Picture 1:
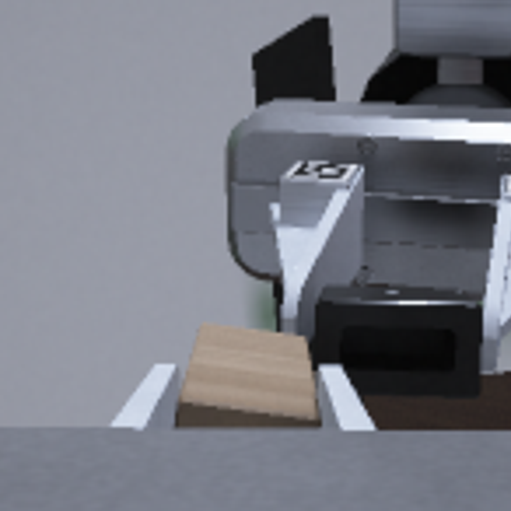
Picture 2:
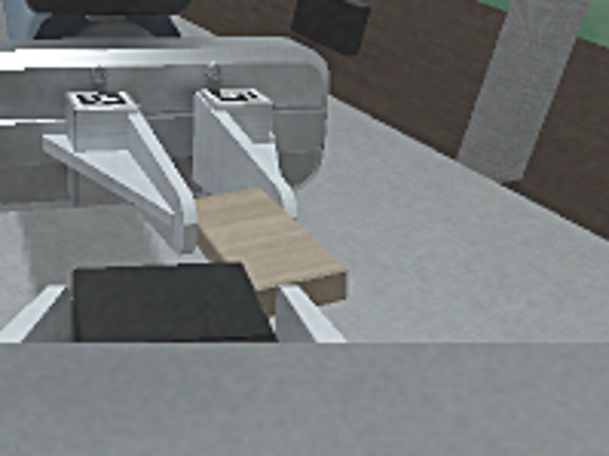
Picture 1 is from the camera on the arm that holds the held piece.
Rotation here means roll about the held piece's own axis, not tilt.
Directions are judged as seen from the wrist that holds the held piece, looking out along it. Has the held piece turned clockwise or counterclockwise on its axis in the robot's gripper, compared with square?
clockwise
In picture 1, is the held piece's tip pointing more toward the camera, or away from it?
away
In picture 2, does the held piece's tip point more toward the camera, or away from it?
toward
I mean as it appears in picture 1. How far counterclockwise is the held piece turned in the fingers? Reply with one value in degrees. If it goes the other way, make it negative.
-7.5
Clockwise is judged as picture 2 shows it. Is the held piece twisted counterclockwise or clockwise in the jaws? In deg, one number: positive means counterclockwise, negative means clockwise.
7.5
